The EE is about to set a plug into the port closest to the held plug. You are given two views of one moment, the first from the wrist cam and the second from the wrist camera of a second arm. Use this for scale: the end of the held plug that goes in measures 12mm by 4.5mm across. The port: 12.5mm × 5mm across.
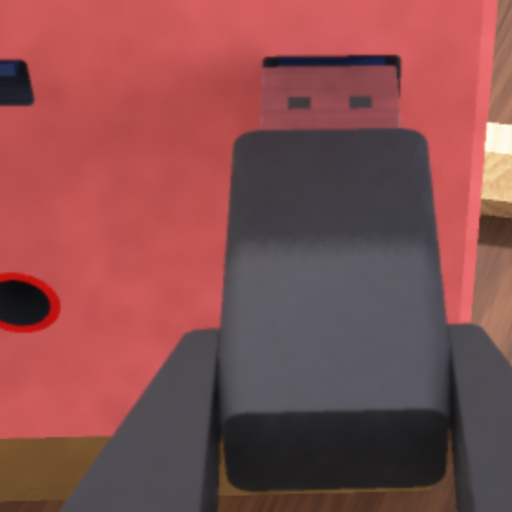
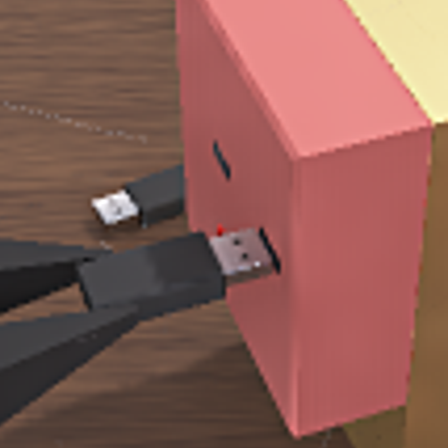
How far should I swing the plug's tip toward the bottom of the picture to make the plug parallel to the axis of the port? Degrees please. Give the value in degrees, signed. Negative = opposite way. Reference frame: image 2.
0.0

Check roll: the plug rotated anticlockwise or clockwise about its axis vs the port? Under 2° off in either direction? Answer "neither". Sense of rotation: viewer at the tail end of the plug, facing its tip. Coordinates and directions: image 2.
neither
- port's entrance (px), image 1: [332, 78]
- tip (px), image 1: [329, 85]
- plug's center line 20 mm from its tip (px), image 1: [332, 232]
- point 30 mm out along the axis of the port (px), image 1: [337, 310]
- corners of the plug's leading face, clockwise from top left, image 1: [262, 65], [396, 64], [395, 105], [264, 106]
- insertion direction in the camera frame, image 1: [-0.04, -0.69, 0.73]
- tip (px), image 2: [264, 250]
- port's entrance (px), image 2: [269, 250]
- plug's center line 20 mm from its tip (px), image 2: [181, 272]
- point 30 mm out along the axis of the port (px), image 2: [144, 283]
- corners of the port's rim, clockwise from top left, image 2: [260, 224], [279, 260], [279, 276], [260, 240]
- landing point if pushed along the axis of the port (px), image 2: [269, 248]
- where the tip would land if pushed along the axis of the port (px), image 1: [329, 77]
